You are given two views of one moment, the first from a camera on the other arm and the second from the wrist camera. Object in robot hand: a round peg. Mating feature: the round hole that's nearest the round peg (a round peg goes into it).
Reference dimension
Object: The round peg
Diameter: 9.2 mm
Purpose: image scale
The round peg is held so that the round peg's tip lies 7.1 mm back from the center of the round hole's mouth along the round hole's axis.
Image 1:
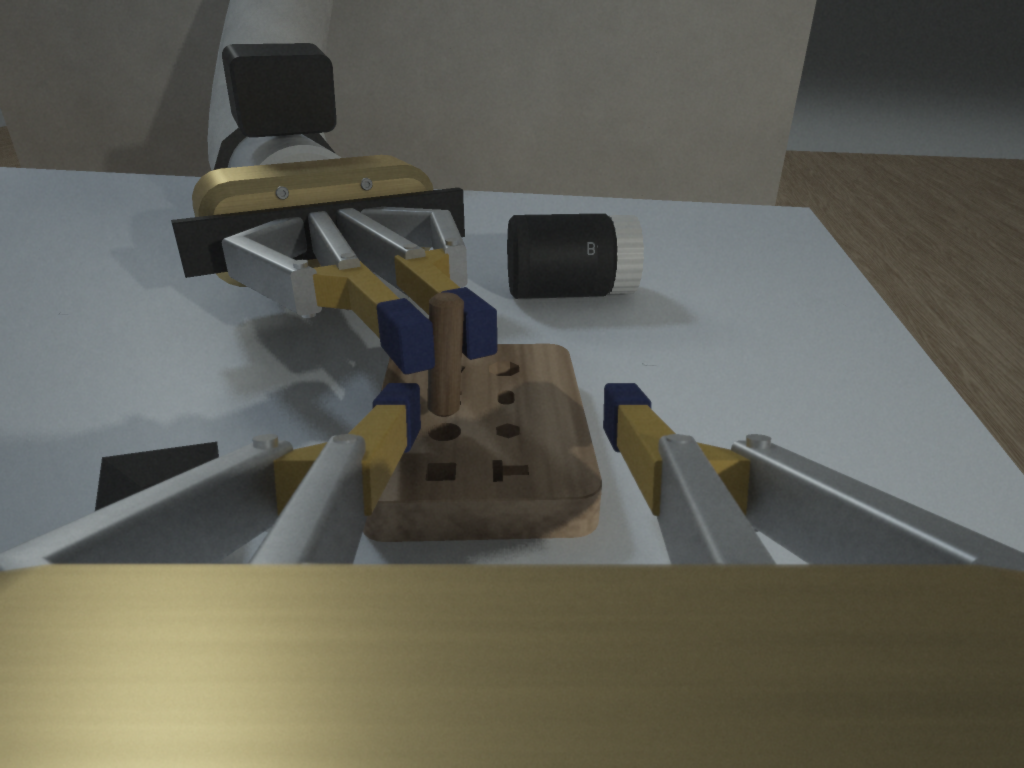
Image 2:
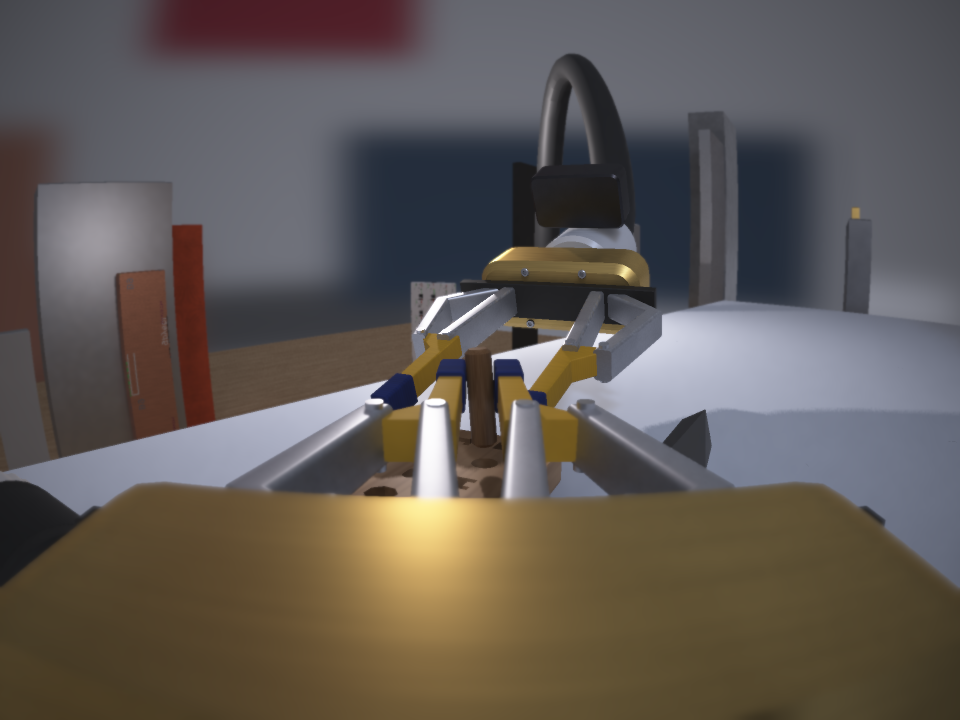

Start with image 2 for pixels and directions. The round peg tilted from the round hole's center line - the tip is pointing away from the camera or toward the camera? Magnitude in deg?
0 degrees
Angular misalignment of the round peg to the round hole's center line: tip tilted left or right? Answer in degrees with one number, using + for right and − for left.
4
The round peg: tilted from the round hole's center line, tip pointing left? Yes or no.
No
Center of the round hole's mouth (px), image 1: (444, 431)
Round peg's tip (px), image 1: (443, 411)
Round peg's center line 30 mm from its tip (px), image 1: (446, 313)
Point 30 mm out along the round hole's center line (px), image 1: (439, 338)
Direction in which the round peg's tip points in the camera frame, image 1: [-0.07, 0.88, 0.47]
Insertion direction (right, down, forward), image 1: [-0.01, 0.87, 0.50]
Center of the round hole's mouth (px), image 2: (484, 463)
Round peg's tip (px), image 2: (484, 444)
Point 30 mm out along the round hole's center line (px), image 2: (484, 382)
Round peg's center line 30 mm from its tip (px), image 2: (478, 362)
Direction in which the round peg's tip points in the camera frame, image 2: [0.07, 0.98, 0.18]
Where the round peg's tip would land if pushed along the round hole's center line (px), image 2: (484, 463)
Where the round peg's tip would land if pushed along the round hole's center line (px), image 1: (444, 431)
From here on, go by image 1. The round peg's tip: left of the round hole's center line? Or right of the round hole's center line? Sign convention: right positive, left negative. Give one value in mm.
0.0
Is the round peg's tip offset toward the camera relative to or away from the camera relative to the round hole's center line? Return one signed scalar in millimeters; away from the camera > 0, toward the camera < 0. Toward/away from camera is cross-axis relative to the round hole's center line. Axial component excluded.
0.0
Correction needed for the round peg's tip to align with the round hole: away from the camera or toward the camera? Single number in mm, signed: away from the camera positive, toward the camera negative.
0.0
